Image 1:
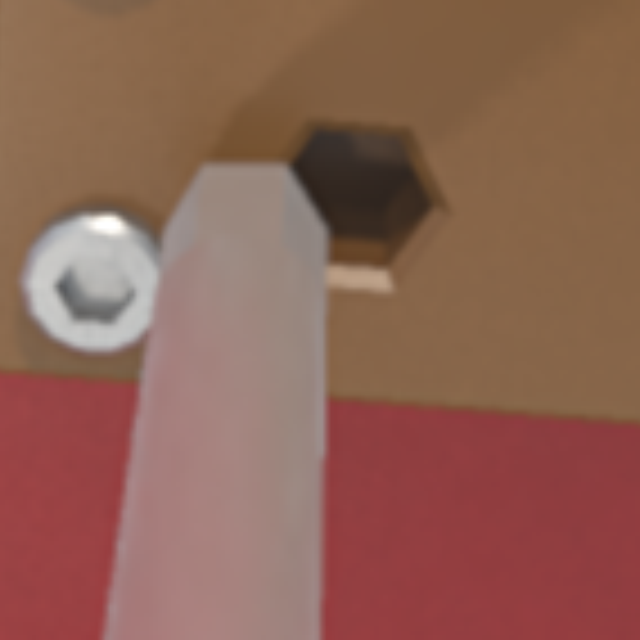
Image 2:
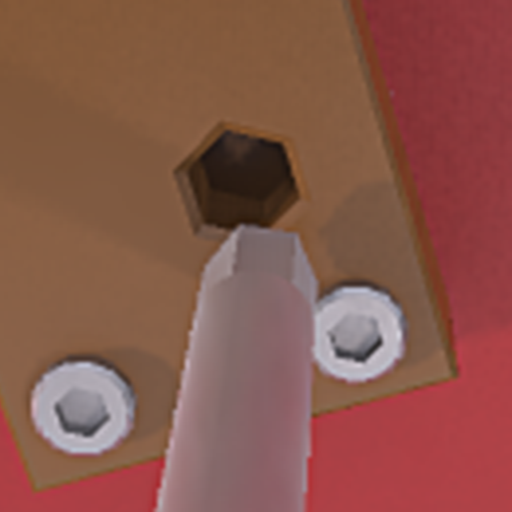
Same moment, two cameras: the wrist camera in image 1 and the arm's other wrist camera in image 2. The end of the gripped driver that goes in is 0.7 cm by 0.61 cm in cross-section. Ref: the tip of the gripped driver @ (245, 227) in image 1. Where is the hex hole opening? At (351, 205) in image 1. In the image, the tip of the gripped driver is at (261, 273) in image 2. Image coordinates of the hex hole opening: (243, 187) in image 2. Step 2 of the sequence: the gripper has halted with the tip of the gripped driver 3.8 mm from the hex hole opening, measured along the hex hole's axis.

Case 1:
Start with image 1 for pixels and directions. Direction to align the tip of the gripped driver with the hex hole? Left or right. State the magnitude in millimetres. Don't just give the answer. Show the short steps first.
Leading end at (245, 227), hex hole at (351, 205)
Gap along the axis ≈ 3.8 mm
Pushed straight in, it lands at (248, 196)
Its miss has a component of 102.9 px left
Scale that way ≈ 22.49 px/mm
Offset = 102.9 / 22.49 = 4.6 mm
=> right, 4.6 mm

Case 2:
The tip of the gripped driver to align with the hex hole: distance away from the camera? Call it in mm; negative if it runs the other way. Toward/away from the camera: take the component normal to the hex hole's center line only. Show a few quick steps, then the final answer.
Image 1: leading end at (245, 227), hex hole at (351, 205)
Image 2: leading end at (261, 273), hex hole at (243, 187)
Let g be the gap along the axis, d the offset away from image 1's camera, and s the offset to the right in image 1
s ≈ -4.6 mm
In image 1 it looks 1.0 mm out along the axis: 0.36 g + 0.93 d + 0.04 s = 1.0
In image 2 it looks 5.1 mm out along the axis: 0.29 g - 0.42 d - 0.86 s = 5.1
Solving: g = 3.7 mm, d = -0.2 mm
=> 0.2

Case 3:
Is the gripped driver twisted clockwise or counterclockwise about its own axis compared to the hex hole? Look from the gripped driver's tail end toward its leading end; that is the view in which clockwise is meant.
counterclockwise

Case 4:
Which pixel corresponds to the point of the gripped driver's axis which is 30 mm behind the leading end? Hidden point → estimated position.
(221, 534)

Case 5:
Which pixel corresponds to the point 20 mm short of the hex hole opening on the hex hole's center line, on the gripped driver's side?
(348, 389)

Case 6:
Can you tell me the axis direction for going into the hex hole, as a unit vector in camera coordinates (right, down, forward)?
[0.00, -0.41, 0.91]

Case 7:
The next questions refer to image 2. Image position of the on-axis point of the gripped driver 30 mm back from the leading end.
(237, 465)

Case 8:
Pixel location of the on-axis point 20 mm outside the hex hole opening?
(228, 293)

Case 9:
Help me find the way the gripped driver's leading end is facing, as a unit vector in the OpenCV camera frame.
[-0.03, -0.35, 0.93]

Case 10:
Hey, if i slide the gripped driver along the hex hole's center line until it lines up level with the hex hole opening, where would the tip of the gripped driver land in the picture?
(263, 253)
